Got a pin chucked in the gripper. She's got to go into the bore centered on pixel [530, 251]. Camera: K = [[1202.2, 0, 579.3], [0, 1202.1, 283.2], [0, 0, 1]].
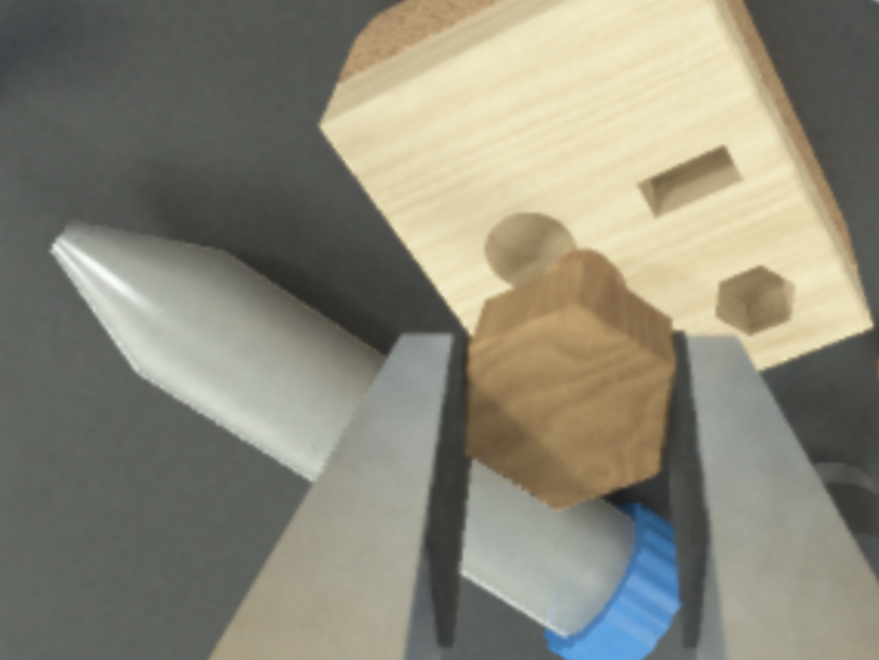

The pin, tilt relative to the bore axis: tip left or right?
Right
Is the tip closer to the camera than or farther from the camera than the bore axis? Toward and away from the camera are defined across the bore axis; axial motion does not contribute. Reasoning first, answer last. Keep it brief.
Tip at (584, 276), bore at (530, 251)
Gap along the axis ≈ 8.6 mm
Pushed straight in, it lands at (585, 244)
Its miss has a component of 10.9 px closer to the camera
Scale that way ≈ 5.34 px/mm
Offset = 10.9 / 5.34 = 2.0 mm
Answer: Closer
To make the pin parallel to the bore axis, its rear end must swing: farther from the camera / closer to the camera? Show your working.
If it were straight, the pin would be seen about 34° from end-on
It's seen about 21° from end-on
Its rear end leans 34 - 21 = 13° closer to the camera, so its tip points farther from the camera
Answer: Farther
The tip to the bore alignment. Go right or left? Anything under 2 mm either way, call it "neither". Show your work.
Tip at (584, 276), bore at (530, 251)
Gap along the axis ≈ 8.6 mm
Pushed straight in, it lands at (585, 244)
Its miss has a component of 54.5 px right
Scale that way ≈ 6.38 px/mm
Offset = 54.5 / 6.38 = 8.5 mm
Answer: Left
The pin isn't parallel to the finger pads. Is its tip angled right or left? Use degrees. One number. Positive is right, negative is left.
3
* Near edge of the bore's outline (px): (533, 212)
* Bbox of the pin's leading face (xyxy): [555, 248, 614, 303]
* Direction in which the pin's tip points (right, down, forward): [0.05, -0.36, 0.93]
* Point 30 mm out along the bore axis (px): (518, 372)
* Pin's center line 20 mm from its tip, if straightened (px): (582, 358)
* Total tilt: 14°
